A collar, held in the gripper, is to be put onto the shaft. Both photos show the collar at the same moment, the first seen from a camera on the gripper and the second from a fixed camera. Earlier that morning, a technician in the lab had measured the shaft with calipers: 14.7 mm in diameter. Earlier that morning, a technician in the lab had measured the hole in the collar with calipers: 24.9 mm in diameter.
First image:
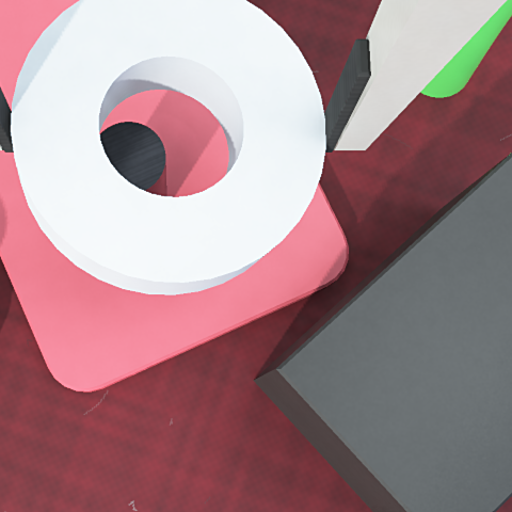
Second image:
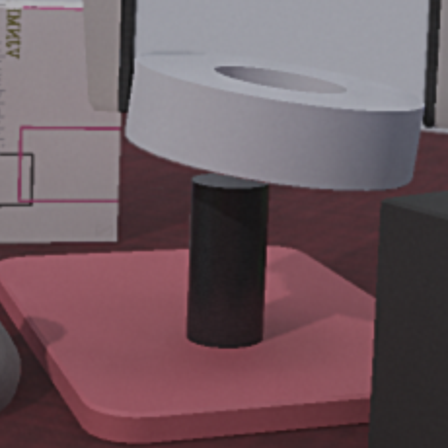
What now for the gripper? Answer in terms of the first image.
Swing the collar's back end 7° left, pivoting on its lower end. Move the collar 6.8 mm left. Then slide it straight on.
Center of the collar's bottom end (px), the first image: [163, 153]
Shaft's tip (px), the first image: [128, 157]
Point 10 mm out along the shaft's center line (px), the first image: [125, 139]
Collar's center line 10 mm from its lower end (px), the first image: [169, 134]
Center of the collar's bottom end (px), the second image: [268, 154]
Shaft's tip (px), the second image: [230, 180]
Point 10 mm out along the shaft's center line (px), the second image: [233, 127]
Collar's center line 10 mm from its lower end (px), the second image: [277, 101]
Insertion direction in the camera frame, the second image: [-0.04, 0.99, 0.10]
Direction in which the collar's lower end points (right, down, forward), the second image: [-0.16, 0.98, 0.12]
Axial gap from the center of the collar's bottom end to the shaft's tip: 5.5 mm
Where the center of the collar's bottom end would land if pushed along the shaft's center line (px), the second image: [267, 183]
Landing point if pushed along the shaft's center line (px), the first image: [163, 162]

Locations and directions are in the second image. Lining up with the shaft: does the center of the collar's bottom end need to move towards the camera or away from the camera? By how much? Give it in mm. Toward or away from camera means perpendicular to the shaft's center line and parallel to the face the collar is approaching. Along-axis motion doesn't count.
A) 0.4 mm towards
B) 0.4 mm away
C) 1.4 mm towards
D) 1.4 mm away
D

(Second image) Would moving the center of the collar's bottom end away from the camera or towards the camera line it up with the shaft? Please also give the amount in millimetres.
Away, 1.4 mm
